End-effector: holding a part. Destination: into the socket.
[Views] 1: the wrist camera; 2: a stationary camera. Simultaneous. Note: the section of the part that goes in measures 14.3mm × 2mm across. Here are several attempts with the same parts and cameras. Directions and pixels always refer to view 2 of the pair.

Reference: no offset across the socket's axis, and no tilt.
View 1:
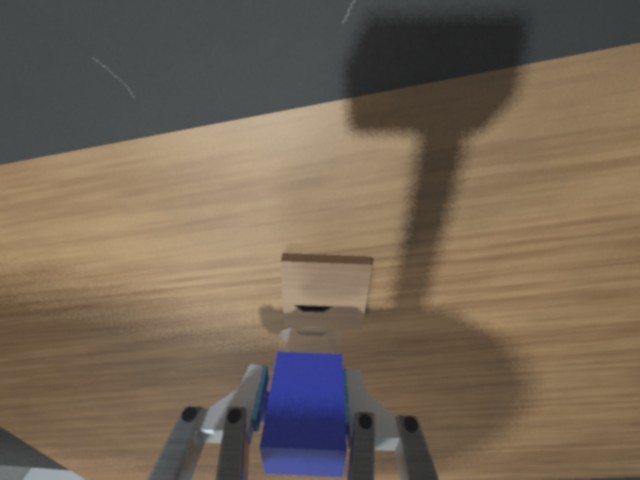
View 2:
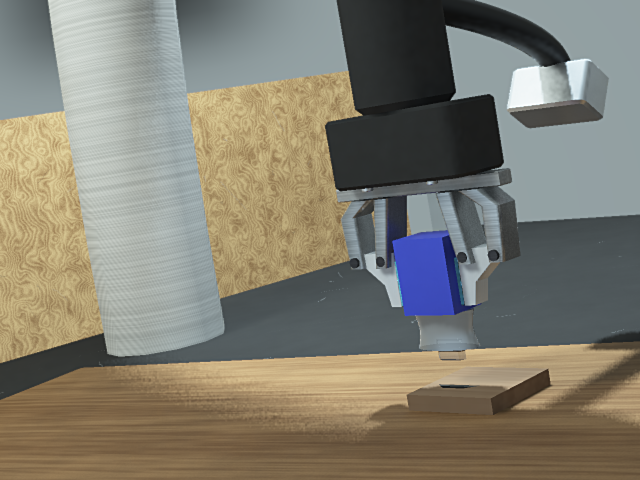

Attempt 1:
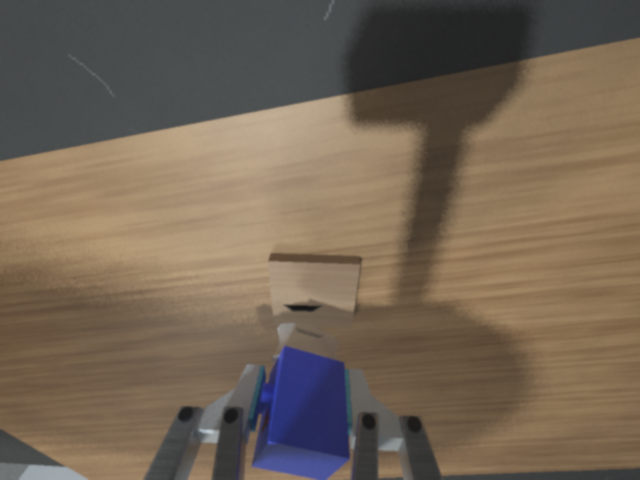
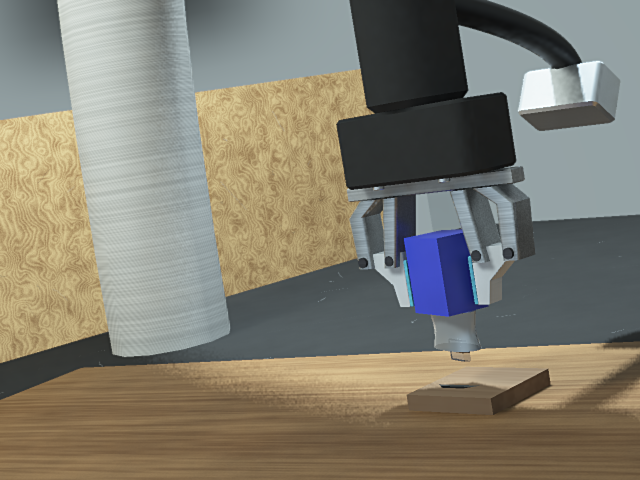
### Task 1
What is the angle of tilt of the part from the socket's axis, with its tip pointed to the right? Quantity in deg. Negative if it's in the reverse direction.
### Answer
-0.3
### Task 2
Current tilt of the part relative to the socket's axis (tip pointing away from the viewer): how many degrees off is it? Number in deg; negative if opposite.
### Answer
-1.1
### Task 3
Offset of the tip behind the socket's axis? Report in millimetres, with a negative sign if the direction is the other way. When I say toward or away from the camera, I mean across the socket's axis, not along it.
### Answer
-2.7
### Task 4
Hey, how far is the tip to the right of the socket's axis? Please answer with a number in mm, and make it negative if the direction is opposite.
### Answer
3.4
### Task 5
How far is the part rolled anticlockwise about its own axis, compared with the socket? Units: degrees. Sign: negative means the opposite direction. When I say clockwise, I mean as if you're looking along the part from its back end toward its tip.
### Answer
-20.7
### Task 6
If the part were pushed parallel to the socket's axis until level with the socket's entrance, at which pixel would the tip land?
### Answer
[464, 386]

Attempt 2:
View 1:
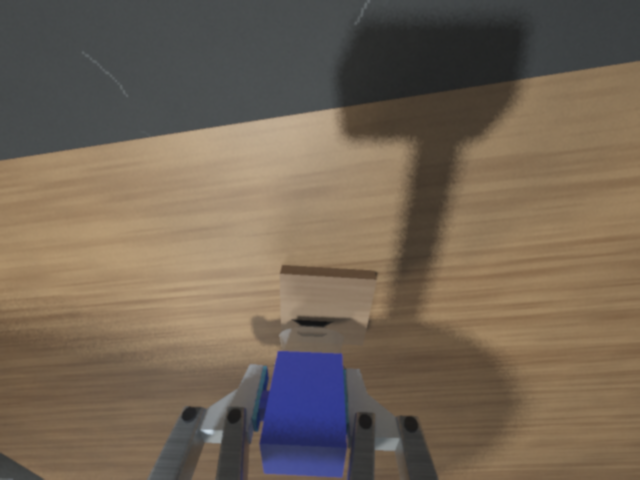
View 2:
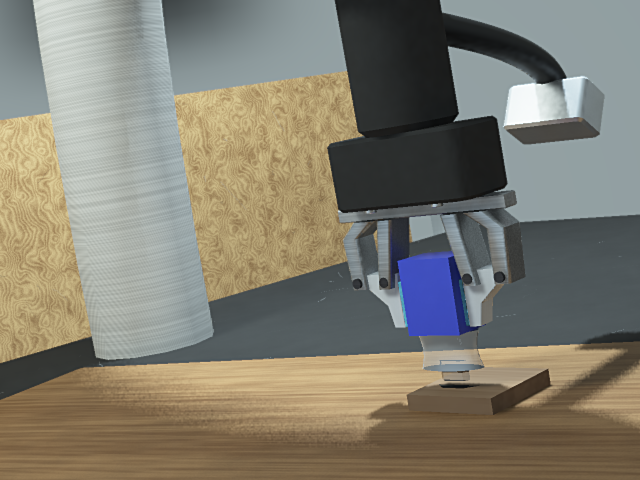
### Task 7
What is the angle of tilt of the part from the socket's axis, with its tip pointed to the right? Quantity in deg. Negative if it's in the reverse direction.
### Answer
-0.7
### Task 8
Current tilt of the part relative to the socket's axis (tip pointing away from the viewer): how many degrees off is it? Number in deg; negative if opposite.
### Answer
-1.3
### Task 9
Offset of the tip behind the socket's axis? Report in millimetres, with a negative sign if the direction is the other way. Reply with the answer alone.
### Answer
0.0
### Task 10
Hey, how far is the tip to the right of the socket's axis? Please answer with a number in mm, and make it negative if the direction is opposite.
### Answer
0.1
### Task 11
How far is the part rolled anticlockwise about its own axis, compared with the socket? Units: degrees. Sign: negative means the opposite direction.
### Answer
1.6
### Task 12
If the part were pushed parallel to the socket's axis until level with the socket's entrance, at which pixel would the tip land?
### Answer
[455, 386]
